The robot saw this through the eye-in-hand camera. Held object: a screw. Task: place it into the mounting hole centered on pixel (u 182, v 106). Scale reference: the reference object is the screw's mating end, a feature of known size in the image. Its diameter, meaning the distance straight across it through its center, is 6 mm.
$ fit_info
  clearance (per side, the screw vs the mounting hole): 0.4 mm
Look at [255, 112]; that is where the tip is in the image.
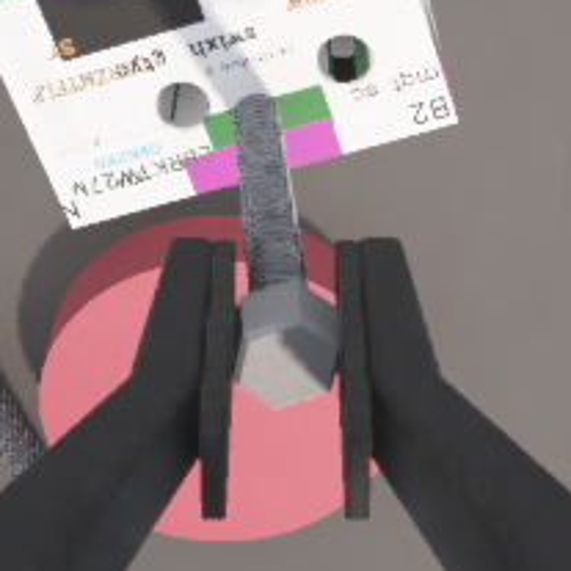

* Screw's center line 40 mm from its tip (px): [284, 334]
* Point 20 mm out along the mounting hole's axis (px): [167, 205]
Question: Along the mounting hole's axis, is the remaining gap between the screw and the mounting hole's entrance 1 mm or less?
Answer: Yes
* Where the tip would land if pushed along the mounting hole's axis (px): [256, 110]
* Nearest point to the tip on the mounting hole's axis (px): [181, 108]
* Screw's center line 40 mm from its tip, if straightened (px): [245, 343]
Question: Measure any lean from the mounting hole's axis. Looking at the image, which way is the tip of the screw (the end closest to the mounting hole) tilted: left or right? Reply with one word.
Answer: left
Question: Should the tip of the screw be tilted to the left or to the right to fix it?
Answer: The tip should be tilted to the right.
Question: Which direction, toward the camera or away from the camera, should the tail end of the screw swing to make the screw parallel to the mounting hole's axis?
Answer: Away
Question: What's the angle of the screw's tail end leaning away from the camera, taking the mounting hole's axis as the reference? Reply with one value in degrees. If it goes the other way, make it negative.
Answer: -2
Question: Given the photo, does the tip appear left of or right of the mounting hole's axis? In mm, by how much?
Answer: Right, 9 mm
